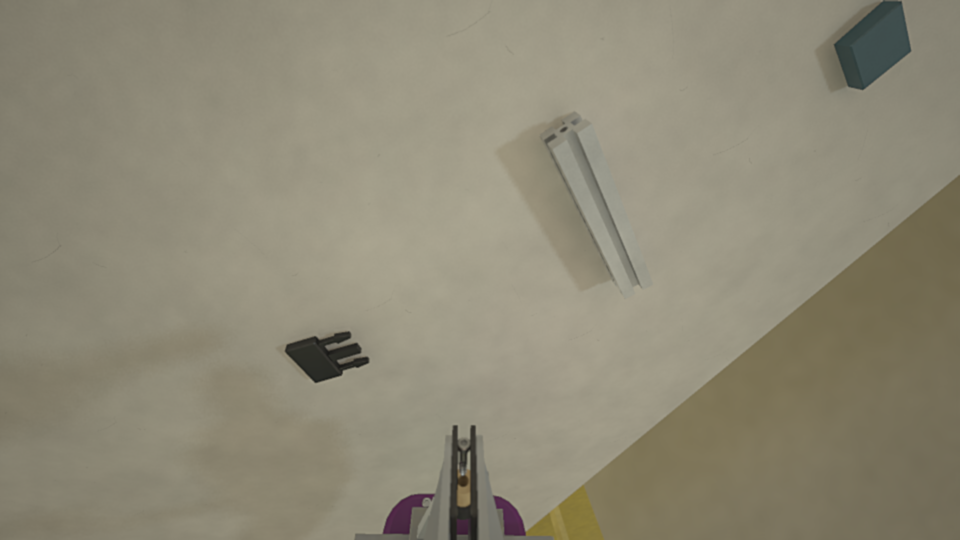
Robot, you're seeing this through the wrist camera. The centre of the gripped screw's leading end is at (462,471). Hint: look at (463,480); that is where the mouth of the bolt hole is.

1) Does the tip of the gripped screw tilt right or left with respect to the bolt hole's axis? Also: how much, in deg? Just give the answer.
1° left

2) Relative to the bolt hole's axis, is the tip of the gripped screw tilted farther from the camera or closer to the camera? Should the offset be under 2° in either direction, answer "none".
closer

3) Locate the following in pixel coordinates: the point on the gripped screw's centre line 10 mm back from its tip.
(463,456)

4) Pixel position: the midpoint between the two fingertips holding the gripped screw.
(464,440)

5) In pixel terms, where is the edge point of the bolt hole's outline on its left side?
(457,480)

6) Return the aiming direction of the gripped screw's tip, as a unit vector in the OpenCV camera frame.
[-0.03, 0.84, 0.55]

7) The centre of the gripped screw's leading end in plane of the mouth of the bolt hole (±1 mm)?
no

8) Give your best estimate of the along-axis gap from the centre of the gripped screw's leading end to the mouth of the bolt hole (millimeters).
8.3

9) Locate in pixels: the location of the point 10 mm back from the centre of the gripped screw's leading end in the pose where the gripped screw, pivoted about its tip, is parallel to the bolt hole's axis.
(462,458)

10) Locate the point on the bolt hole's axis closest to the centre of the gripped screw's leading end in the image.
(463,471)

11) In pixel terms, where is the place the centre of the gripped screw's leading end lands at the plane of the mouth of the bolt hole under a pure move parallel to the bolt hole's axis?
(462,480)
